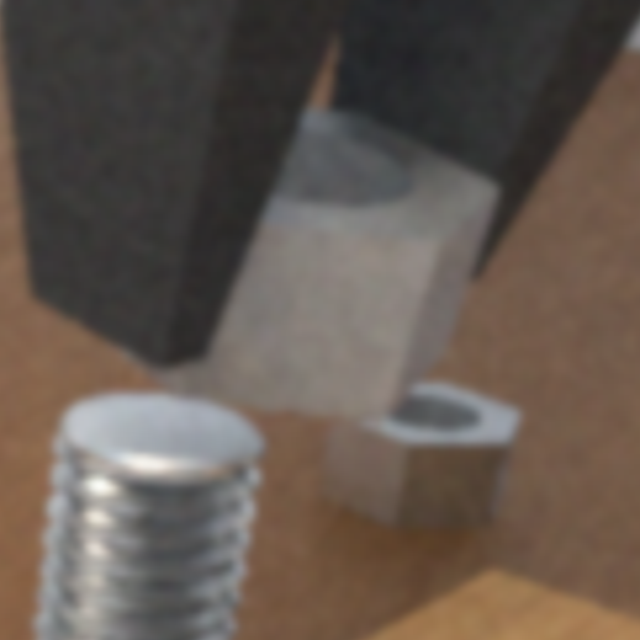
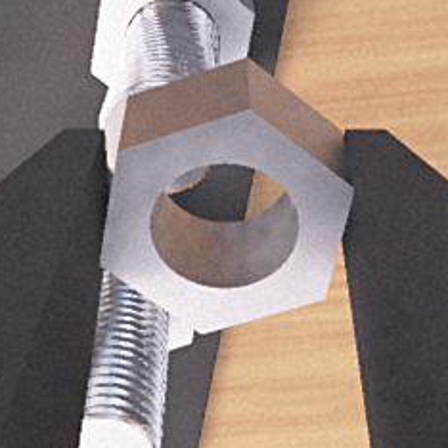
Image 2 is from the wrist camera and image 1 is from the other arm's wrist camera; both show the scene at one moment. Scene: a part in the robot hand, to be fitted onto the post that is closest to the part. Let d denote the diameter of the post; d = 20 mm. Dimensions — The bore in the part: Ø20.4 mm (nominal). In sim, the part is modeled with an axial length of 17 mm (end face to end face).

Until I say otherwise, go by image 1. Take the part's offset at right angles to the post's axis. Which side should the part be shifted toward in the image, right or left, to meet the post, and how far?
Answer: Left, 7 mm

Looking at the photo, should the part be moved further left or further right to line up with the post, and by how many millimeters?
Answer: Further left, 7 mm

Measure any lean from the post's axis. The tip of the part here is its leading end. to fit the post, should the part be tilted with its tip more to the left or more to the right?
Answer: right

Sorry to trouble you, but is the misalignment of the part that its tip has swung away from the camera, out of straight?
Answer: Yes

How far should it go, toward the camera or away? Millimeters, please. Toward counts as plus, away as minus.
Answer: +7 mm

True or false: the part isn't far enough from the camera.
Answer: False

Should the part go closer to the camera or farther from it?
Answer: Closer
